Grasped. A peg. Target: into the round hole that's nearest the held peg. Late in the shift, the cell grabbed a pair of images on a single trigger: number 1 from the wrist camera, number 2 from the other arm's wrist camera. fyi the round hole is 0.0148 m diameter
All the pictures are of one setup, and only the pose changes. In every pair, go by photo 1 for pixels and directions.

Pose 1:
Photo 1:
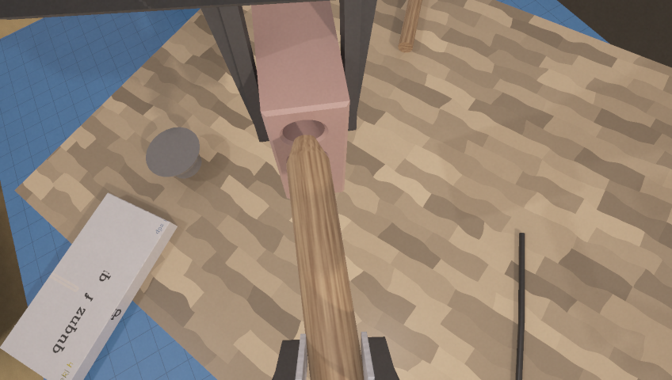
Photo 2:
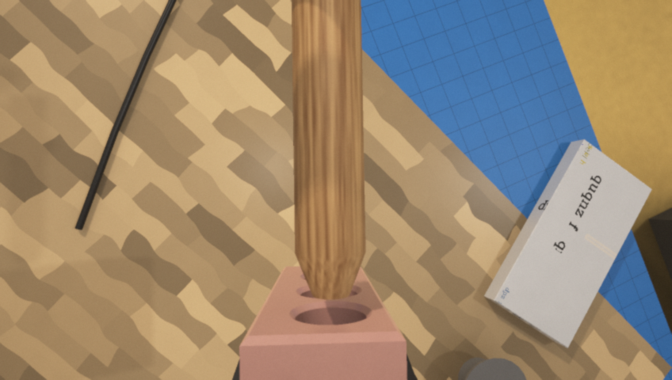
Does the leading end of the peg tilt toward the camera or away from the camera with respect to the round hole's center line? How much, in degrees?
0 deg
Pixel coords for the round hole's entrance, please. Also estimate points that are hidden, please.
(304, 133)
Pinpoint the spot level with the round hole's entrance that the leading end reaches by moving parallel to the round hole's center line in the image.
(303, 130)

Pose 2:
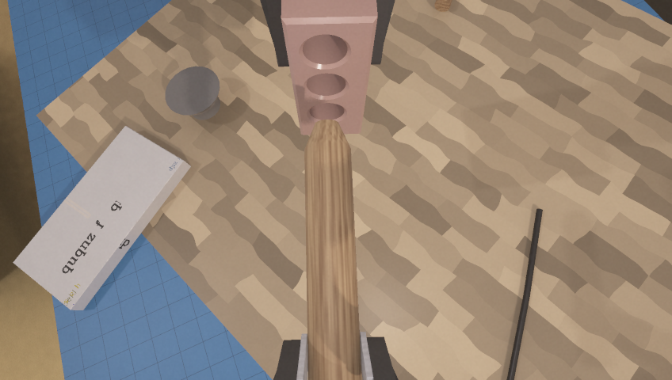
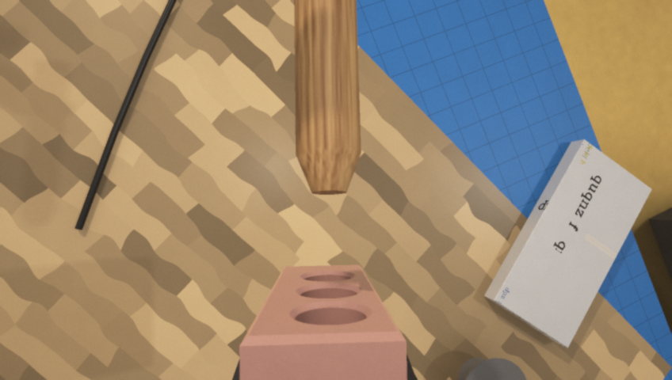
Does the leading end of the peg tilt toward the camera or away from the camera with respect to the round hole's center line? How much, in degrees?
toward, 6 deg
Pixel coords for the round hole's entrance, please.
(325, 53)
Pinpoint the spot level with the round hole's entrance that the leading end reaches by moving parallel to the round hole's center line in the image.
(324, 58)

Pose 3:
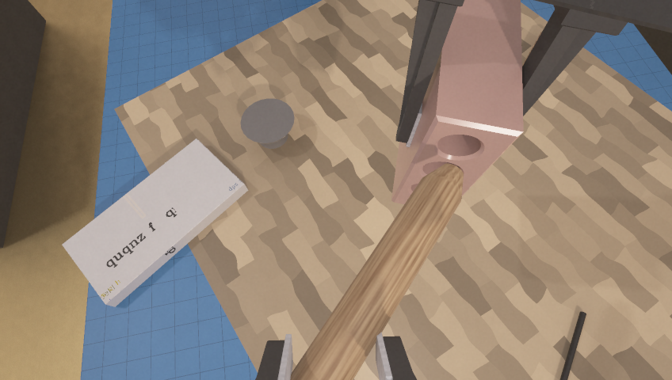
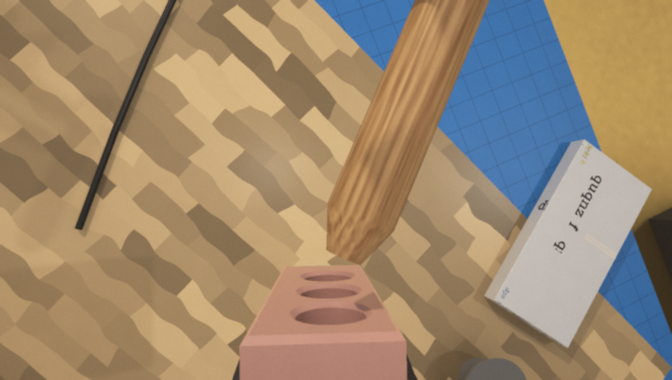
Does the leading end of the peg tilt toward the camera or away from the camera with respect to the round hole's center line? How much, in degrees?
away, 6 deg
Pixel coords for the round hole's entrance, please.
(458, 148)
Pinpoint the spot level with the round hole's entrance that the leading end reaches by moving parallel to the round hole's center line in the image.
(454, 141)

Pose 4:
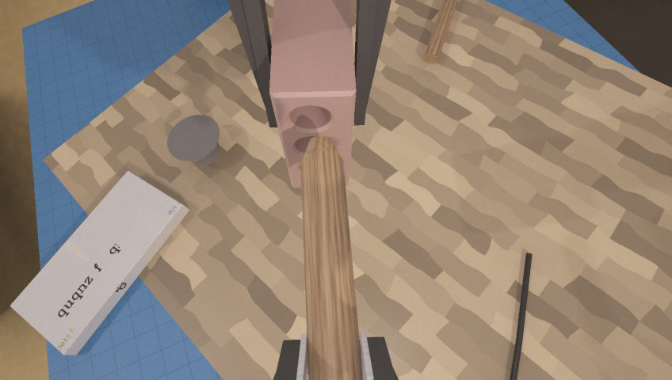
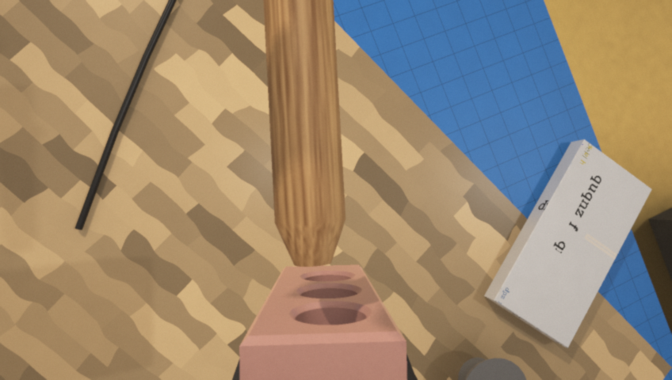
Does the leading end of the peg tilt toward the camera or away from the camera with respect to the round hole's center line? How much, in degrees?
0 deg
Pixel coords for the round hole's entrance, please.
(310, 120)
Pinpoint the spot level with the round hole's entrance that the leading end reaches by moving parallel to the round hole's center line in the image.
(320, 116)

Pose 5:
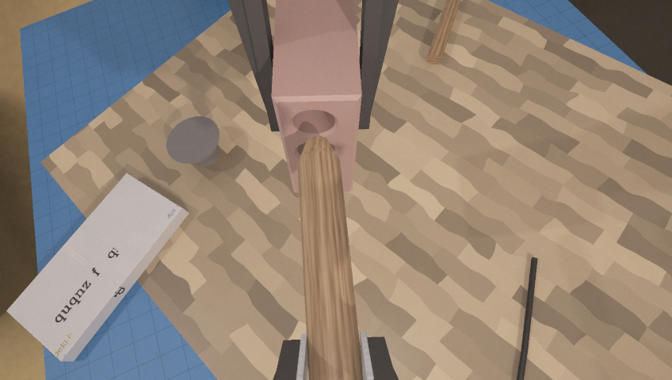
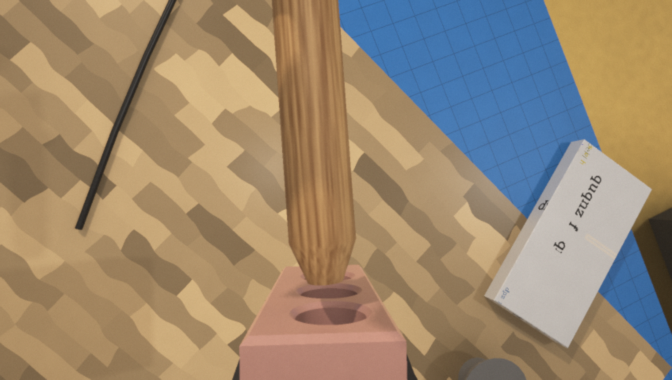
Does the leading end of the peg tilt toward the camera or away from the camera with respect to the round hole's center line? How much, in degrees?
0 deg
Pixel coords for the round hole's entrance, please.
(313, 124)
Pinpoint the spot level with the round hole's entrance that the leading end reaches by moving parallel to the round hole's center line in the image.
(316, 127)
